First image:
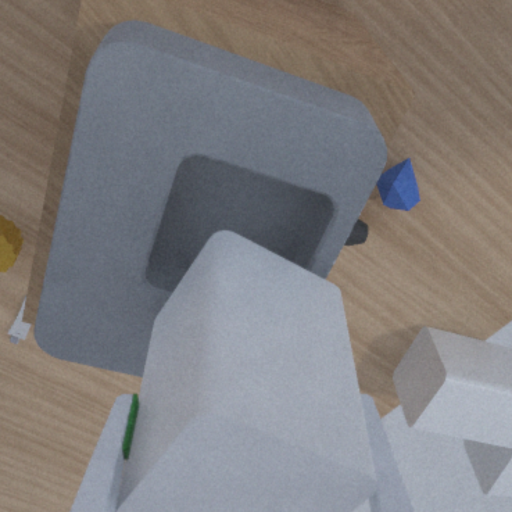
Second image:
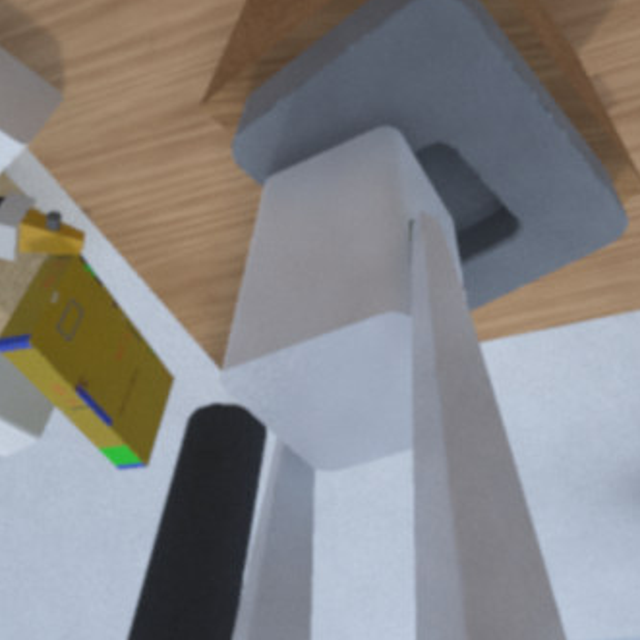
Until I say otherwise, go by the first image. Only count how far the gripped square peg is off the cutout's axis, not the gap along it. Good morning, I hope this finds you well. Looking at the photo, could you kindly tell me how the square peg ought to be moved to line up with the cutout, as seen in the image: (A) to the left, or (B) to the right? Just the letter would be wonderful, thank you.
A

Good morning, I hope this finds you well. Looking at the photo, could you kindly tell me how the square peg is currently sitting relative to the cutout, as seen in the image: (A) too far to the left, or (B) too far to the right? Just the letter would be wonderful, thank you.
B

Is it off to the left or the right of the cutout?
right

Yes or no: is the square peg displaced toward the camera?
No

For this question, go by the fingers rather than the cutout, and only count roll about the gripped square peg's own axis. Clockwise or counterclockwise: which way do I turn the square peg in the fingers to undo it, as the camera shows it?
counterclockwise

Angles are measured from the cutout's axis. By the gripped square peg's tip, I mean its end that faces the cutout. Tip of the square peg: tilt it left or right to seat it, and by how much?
Left by 3°

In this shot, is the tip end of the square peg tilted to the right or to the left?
It's tilted to the right.

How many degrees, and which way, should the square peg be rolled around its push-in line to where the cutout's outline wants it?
12° counterclockwise.

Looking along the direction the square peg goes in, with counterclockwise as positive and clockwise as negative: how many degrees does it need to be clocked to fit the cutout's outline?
12°

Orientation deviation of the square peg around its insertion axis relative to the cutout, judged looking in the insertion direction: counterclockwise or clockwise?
clockwise
